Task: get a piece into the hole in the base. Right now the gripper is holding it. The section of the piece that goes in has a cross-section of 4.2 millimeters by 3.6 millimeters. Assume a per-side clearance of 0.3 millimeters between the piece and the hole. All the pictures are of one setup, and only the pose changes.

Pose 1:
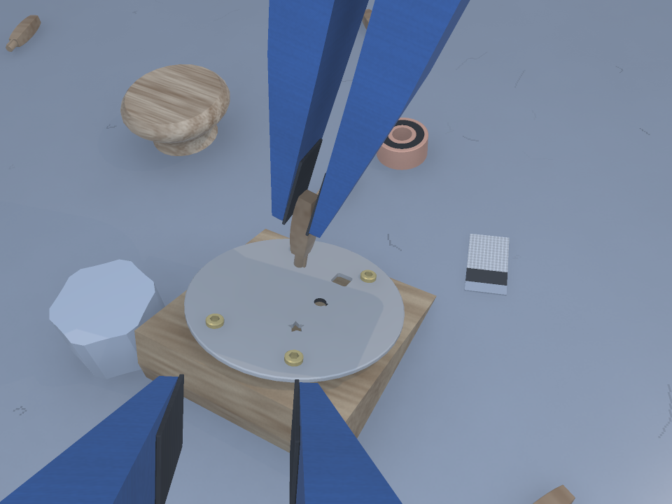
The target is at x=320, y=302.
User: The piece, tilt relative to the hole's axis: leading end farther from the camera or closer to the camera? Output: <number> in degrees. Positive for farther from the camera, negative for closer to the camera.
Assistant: 11

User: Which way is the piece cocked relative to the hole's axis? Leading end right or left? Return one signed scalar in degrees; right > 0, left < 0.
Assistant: -3

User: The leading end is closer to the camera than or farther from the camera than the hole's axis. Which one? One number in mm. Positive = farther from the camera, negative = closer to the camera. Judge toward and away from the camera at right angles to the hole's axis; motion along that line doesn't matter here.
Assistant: 4.4

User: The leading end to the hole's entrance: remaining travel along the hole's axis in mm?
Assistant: 11.5 mm

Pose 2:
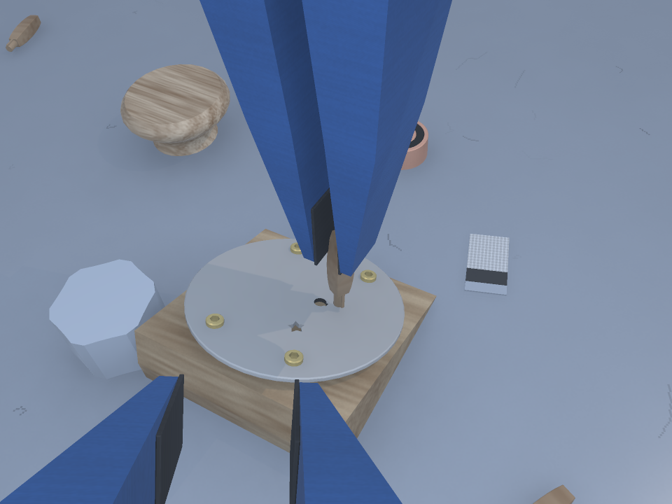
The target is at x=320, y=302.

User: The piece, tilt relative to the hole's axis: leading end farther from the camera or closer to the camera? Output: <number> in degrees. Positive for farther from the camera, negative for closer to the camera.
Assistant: 5

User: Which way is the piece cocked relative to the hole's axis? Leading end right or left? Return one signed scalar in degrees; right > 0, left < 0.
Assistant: 3

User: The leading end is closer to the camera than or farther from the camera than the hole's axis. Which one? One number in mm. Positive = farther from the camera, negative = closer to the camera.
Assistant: -2.4

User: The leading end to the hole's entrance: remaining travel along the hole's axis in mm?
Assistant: 2.2 mm

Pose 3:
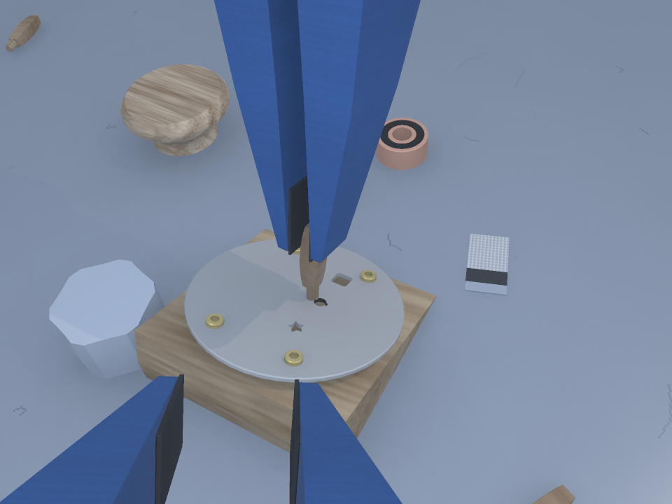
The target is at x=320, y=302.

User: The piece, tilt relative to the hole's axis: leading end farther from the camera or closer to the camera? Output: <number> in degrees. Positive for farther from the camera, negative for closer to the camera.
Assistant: 3

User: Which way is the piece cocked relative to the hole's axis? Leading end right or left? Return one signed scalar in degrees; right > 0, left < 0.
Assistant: 2

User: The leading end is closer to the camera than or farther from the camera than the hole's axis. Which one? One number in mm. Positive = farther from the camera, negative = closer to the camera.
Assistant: 1.8

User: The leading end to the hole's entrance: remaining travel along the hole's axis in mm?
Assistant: 0.3 mm
